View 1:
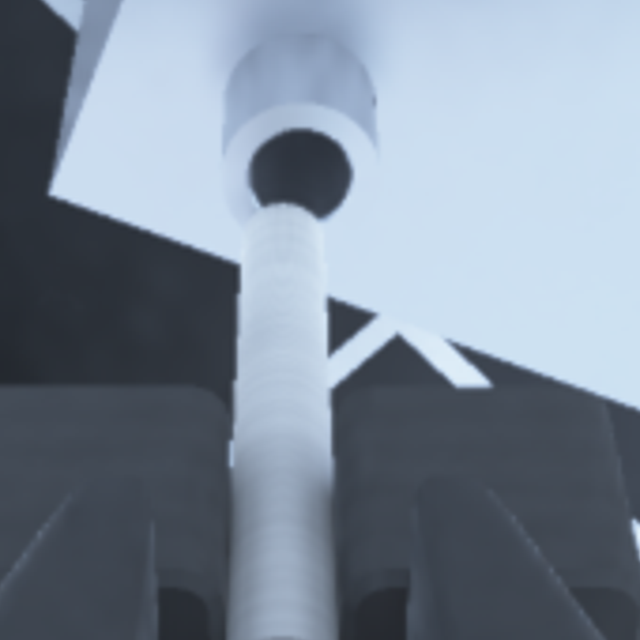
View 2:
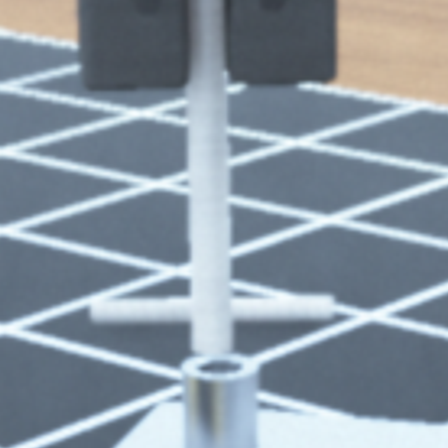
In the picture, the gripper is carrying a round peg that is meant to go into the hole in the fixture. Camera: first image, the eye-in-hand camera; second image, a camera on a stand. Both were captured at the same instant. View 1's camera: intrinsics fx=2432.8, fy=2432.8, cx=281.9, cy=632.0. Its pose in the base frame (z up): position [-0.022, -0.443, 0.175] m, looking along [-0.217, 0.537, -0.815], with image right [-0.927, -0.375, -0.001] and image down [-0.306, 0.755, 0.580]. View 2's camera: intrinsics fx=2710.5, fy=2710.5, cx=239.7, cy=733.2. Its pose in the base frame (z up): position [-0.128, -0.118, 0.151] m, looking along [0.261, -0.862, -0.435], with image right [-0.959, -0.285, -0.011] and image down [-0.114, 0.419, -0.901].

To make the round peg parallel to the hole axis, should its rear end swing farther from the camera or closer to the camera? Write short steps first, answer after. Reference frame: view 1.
Tip at [283, 243]
30 mm back along its center line: [282, 500]
If it were straight, that would be at [282, 563]
The difference has a component of 60.9 px closer to the camera
At about 20.08 px/mm, that's 60.9 / 20.08 = 3.0 mm
Its rear end leans asin(3.0 / 30) = 6° that way, so its tip points farther from the camera
=> farther
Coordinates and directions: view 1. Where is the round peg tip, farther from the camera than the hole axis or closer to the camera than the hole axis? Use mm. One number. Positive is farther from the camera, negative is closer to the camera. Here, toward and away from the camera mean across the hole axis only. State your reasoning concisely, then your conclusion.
View 1: tip at [283, 243], hole at [300, 178]
View 2: tip at [213, 349], hole at [219, 366]
Let g be the gap along the axis, d the offset away from view 1's camera, and s the offset to the right in view 1
s ≈ -0.9 mm
In view 1 it looks 3.3 mm out along the axis: 0.42 g + 0.91 d + 0.01 s = 3.3
In view 2 it looks 1.8 mm out along the axis: 0.95 g - 0.31 d + 0.03 s = 1.8
Solving: g = 2.7 mm, d = 2.4 mm
=> 2.4
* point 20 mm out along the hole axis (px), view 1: [303, 365]
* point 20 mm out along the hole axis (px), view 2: [217, 187]
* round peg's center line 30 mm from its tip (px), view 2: [206, 68]
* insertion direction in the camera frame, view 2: [0.01, 0.90, 0.43]
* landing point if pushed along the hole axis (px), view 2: [213, 373]
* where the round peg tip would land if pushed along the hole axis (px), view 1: [283, 220]
